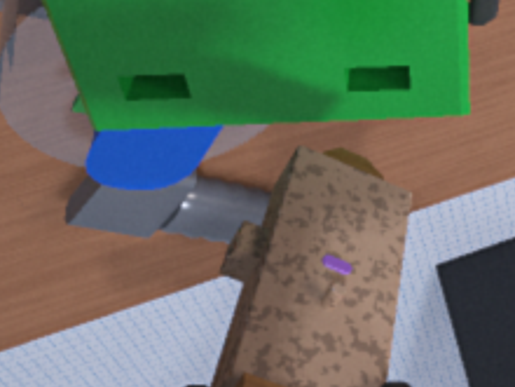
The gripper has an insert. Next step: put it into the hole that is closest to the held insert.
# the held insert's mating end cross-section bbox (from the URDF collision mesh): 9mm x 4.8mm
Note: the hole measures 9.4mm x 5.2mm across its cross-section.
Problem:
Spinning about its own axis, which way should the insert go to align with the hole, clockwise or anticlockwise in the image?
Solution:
It should go anticlockwise.
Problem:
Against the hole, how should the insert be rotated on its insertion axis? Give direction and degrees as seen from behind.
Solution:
Anticlockwise 29.8°
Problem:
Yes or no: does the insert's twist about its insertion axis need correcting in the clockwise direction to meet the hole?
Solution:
No
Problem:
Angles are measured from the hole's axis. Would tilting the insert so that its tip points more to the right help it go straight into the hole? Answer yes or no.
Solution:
no
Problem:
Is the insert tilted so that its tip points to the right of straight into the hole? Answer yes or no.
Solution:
yes
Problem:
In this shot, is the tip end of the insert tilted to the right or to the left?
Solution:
It's tilted to the right.
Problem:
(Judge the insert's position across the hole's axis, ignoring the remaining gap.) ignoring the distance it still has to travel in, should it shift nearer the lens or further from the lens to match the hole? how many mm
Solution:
nearer the lens, 3.9 mm
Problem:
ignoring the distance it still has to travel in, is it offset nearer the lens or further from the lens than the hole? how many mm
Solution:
further from the lens, 3.9 mm
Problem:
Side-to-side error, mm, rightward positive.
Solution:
-2.9 mm
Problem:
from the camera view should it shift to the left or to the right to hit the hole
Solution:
to the right
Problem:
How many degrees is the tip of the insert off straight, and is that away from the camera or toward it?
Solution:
12.3°, away from the camera
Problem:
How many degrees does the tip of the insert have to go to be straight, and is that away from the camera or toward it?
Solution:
12.3°, toward the camera
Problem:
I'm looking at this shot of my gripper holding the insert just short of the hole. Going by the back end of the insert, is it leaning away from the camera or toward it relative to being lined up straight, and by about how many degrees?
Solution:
Toward the camera, 12.3°
